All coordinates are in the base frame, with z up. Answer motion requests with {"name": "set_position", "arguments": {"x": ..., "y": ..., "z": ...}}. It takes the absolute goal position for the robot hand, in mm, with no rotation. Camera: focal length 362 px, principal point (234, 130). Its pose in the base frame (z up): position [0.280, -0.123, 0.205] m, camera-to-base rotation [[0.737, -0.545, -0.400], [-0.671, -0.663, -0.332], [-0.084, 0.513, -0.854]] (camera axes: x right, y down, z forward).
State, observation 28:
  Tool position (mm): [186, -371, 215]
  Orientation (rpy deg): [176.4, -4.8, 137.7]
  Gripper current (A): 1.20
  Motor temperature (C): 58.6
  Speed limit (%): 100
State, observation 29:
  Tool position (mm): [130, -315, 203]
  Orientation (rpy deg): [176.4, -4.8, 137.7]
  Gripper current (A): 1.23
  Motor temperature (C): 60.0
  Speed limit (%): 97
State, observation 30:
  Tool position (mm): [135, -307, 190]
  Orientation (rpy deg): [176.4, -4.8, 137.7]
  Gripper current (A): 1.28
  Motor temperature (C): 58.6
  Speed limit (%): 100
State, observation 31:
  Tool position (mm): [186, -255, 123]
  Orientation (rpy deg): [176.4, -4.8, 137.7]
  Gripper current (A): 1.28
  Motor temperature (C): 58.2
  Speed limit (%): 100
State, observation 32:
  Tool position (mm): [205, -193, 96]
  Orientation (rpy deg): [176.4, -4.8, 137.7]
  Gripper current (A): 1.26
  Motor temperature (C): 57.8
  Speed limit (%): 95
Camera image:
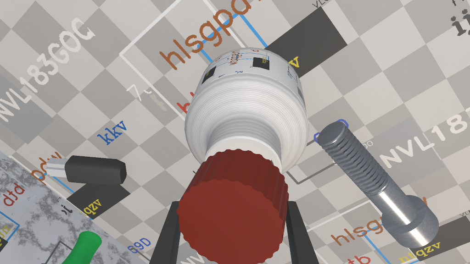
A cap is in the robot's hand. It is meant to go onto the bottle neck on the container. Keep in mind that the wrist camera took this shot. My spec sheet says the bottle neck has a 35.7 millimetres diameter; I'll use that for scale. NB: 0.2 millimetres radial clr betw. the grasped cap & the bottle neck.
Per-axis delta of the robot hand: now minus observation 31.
[19, 62, -27]
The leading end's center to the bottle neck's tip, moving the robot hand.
{"name": "set_position", "arguments": {"x": 206, "y": -191, "z": 85}}
